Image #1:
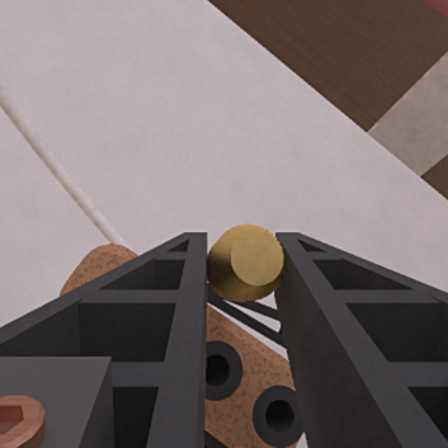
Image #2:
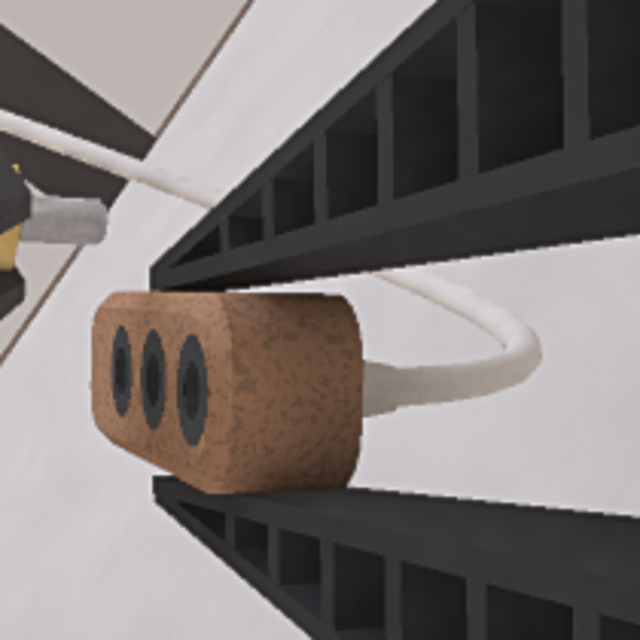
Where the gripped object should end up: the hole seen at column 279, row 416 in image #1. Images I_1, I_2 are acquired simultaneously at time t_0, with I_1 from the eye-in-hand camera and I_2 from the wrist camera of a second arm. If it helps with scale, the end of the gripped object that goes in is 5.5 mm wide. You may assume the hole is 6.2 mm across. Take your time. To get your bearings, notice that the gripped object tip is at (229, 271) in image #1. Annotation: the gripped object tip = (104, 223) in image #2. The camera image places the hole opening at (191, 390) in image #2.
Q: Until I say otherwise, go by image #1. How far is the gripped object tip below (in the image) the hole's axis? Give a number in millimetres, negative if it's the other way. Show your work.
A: Tip at (229, 271), hole at (279, 416)
Gap along the axis ≈ 3.9 mm
Pushed straight in, it lands at (226, 271)
Its miss has a component of 145.0 px up in the image
Scale that way ≈ 4.98 px/mm
Offset = 145.0 / 4.98 = 29.1 mm
So: -29.1
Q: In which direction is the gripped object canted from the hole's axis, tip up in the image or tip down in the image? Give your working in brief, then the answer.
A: Tip at (229, 271)
30 mm back along its center line: (255, 258)
If it were straight, that would be at (254, 267)
The difference has a component of 9.2 px up in the image
At about 6.74 px/mm, that's 9.2 / 6.74 = 1.4 mm
Its tail end leans asin(1.4 / 30) = 3° that way, so its tip points down in the image
So: Down
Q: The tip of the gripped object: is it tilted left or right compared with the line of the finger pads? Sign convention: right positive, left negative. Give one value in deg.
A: -6
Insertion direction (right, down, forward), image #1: [-0.09, 0.28, 0.96]
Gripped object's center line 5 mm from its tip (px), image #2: (63, 220)
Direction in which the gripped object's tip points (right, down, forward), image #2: [0.98, 0.04, 0.18]
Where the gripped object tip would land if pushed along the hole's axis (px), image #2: (136, 223)
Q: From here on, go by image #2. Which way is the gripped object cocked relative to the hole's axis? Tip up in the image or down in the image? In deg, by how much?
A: 2° down
